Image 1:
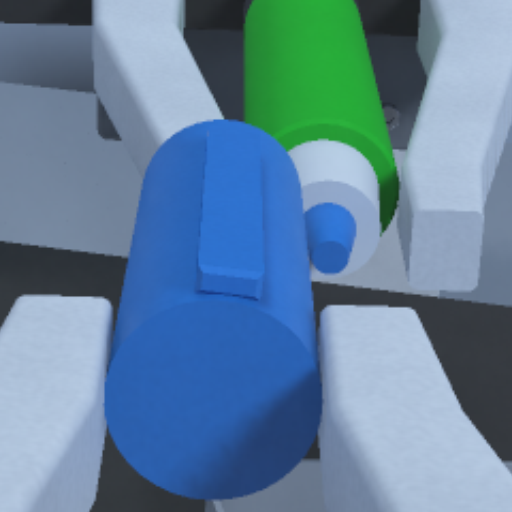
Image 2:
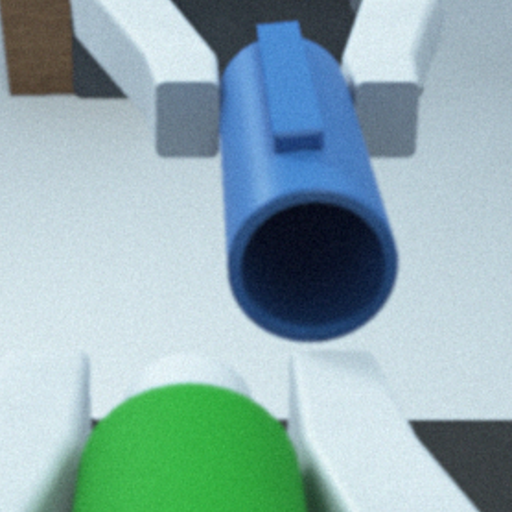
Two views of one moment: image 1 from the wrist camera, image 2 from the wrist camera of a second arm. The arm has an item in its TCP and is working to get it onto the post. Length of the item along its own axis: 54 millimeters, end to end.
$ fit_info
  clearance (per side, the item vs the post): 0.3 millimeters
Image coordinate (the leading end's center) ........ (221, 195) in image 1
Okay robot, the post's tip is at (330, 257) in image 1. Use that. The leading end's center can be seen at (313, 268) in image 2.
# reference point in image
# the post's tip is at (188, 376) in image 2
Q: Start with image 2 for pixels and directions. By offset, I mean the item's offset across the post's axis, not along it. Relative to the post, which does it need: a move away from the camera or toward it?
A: away
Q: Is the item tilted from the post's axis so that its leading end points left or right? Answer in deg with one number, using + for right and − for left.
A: -1
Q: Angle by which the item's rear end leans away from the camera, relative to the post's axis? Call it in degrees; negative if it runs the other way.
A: -3
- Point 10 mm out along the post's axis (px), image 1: (334, 293)
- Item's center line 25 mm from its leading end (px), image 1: (218, 274)
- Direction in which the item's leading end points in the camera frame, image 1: [0.02, -0.31, 0.95]
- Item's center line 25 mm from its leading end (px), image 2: (296, 178)
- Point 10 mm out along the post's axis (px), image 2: (188, 335)
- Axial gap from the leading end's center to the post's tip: 6 mm
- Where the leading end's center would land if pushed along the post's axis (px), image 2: (317, 289)
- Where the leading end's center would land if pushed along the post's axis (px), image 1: (222, 177)
